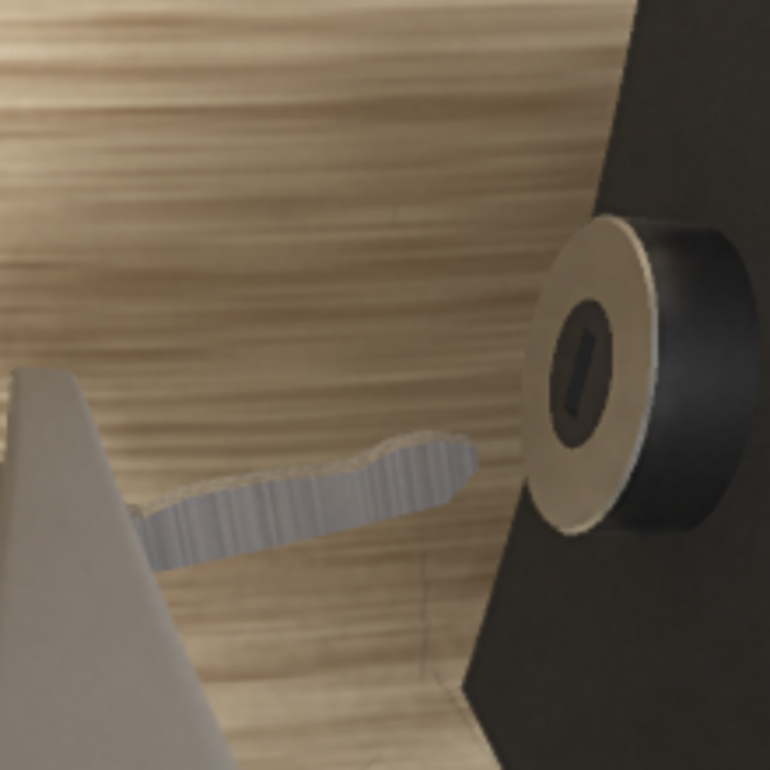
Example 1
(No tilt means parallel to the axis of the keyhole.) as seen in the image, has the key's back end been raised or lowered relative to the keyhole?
it's been lowered.
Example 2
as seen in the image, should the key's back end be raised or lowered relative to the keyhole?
it should be raised.
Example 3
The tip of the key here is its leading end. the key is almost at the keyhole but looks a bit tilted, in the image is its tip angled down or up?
its tip is angled up.
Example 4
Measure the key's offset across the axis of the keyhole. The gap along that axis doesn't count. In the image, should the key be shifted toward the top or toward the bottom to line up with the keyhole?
Toward the top
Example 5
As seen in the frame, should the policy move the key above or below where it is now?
Above
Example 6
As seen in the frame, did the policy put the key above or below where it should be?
Below
